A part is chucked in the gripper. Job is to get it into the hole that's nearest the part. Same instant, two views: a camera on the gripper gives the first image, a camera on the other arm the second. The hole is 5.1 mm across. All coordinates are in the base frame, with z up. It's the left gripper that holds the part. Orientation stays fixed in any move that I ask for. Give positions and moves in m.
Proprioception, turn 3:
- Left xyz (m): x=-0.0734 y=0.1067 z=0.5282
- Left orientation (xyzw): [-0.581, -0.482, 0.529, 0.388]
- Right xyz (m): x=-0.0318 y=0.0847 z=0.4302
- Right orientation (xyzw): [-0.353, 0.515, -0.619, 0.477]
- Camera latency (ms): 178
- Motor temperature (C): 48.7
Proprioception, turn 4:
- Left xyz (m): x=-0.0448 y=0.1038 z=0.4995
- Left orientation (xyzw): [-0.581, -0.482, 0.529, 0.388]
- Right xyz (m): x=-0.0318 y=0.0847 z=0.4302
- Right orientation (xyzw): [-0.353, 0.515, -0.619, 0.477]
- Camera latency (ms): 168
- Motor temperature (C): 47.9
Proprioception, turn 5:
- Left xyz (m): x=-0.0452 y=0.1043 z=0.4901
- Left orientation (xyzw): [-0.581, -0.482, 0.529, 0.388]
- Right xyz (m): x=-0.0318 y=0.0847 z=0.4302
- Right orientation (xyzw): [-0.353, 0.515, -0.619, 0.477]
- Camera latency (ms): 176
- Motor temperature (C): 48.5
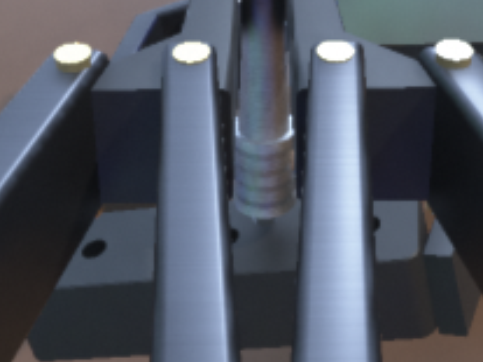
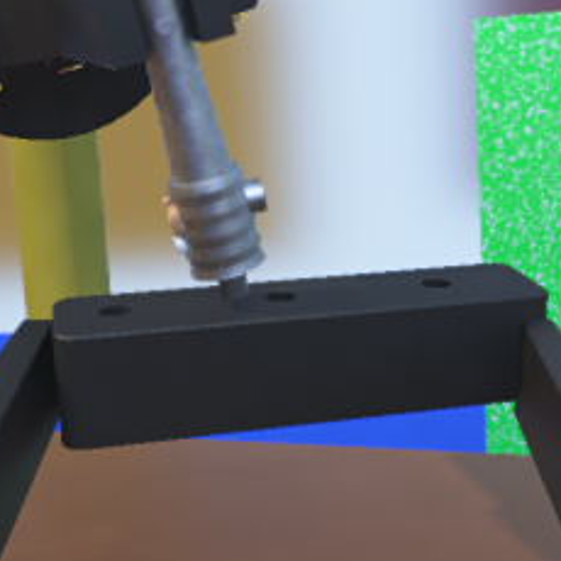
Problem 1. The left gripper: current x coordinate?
-0.0452

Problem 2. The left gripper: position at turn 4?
x=-0.0448 y=0.1038 z=0.4995

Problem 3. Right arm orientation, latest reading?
[-0.353, 0.515, -0.619, 0.477]
